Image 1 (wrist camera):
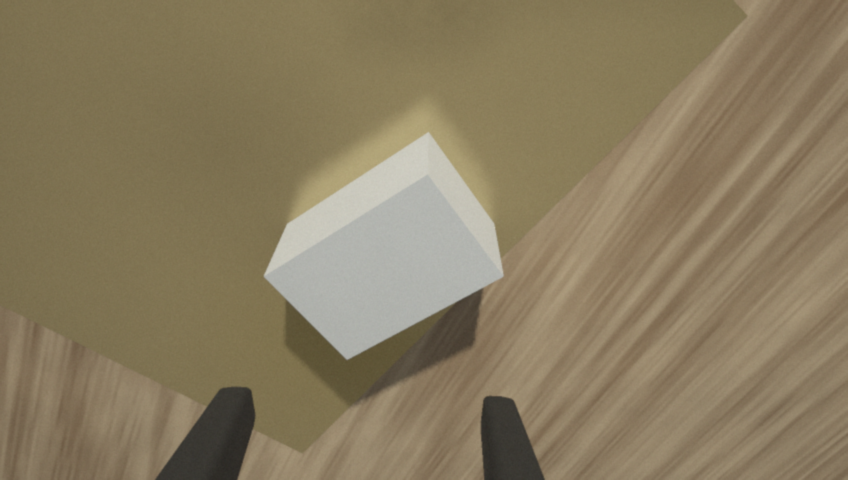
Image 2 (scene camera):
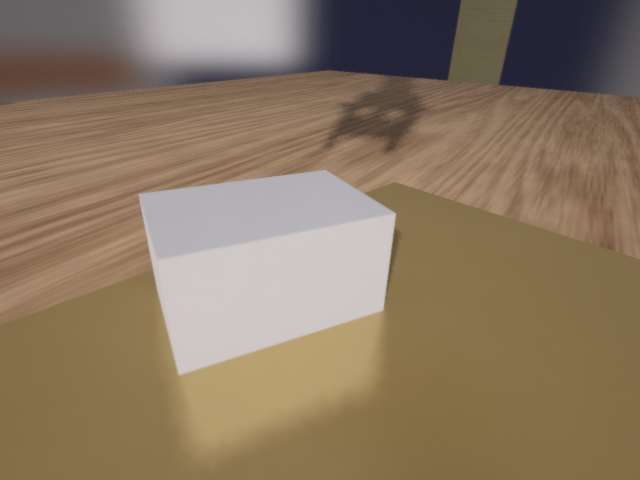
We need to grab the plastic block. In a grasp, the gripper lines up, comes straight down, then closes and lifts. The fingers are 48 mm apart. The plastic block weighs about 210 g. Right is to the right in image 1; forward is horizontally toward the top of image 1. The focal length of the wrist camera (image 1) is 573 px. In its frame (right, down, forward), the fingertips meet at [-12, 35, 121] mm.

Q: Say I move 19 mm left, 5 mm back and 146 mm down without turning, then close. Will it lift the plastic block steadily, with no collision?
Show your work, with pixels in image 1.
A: Open fingertips: [302, 155] and [412, 160]
Their height above the table: 21 mm
Way in: a finger hits the plastic block at [412, 196].
Answer: No

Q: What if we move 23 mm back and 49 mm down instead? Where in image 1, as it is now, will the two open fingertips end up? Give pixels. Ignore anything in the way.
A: [309, 334] and [466, 340]

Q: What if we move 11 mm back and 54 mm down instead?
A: [307, 293] and [467, 299]

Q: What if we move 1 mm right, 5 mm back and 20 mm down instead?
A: [284, 355] and [480, 362]

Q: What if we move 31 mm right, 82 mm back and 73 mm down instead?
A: [413, 410] and [535, 415]

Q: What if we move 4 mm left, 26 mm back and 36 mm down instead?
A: [287, 372] and [454, 378]
